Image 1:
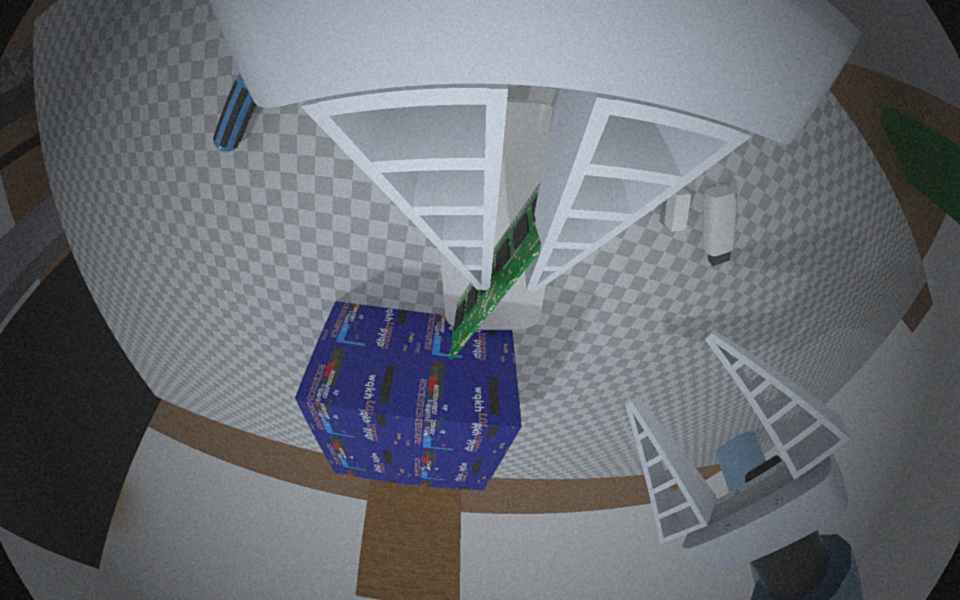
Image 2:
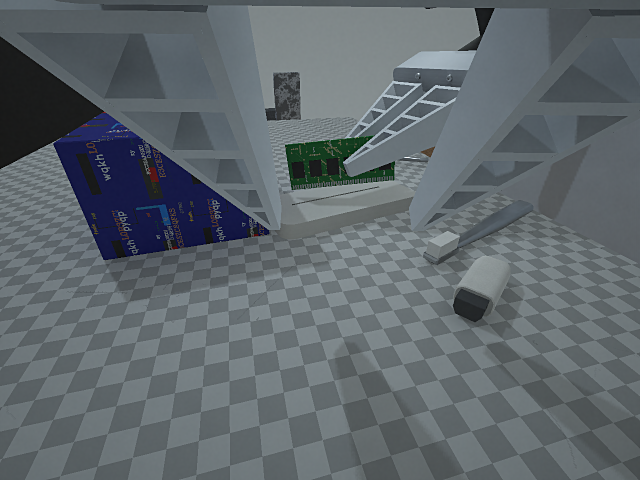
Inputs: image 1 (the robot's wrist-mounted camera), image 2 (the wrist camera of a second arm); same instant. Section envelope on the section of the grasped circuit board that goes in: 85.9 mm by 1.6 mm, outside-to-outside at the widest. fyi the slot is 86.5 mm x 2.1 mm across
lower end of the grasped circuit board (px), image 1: (497, 245)
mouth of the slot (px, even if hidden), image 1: (488, 236)
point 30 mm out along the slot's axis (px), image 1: (490, 272)
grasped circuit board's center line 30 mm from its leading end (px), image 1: (496, 290)
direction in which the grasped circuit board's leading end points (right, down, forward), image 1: [0.06, -0.71, 0.71]
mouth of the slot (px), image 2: (338, 195)
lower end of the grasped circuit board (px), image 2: (342, 184)
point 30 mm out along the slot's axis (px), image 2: (339, 160)
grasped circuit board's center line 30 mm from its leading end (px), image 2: (340, 148)
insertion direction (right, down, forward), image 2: [0.00, 0.86, 0.52]
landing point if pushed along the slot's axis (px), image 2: (342, 196)
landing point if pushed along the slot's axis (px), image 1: (496, 234)

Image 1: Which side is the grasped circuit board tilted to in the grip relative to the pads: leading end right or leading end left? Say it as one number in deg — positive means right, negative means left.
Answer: 3

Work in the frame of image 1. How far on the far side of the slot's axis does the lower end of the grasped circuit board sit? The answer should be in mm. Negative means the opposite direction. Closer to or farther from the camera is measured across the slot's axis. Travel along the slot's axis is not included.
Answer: -1.2

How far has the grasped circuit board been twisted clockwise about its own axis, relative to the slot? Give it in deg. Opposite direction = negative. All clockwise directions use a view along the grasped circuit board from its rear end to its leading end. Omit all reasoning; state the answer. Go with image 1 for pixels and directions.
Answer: 27

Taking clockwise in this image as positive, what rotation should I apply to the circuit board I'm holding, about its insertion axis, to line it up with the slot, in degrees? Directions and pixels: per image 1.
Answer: -27°

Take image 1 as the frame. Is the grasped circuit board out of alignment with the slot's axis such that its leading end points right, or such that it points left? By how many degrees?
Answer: right, 4°

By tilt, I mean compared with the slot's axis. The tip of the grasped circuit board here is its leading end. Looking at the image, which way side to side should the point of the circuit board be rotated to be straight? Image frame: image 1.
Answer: Left

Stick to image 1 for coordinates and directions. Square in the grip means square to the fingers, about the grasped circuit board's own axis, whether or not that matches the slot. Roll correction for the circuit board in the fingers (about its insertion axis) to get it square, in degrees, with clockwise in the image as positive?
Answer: -27°

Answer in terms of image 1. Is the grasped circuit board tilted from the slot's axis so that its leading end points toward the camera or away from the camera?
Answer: toward

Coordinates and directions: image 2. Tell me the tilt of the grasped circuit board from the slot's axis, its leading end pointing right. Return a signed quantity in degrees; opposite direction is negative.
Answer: 6

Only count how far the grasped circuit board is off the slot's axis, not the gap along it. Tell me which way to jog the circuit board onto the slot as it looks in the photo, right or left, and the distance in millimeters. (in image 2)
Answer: Left, 3.3 millimeters

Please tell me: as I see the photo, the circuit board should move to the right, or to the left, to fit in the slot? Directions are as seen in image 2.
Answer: To the left
